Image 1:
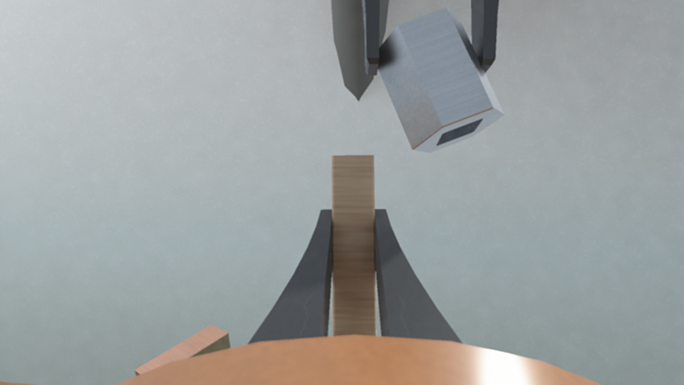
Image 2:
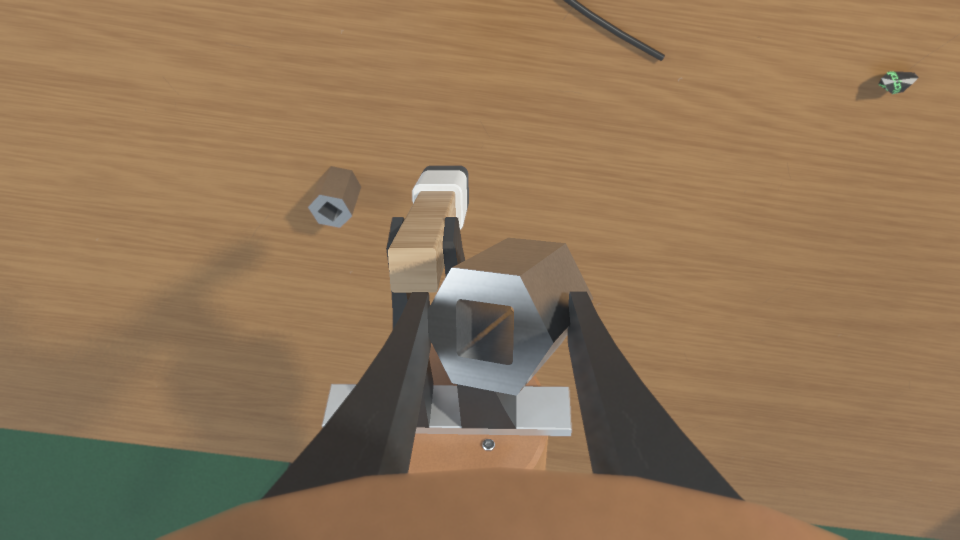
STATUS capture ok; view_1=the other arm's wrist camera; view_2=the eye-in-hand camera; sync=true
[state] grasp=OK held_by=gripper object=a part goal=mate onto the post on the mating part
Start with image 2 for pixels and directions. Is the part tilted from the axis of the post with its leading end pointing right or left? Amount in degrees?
21° right
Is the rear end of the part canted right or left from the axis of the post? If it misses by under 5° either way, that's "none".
Left
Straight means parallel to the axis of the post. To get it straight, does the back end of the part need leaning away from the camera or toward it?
Away from the camera
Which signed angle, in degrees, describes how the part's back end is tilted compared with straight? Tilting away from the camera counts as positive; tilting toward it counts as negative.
-3°
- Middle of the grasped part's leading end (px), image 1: (458, 132)
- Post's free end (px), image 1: (352, 158)
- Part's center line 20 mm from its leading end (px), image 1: (433, 75)
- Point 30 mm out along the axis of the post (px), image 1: (351, 64)
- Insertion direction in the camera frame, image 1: [0.01, 1.00, -0.08]
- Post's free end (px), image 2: (412, 270)
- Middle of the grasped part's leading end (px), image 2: (535, 290)
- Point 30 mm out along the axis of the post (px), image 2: (393, 319)
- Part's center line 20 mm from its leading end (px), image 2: (507, 313)
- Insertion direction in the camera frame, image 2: [0.05, -0.37, 0.93]
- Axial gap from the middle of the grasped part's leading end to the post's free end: 7 mm
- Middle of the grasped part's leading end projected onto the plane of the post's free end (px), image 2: (534, 279)
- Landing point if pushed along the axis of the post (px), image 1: (459, 155)
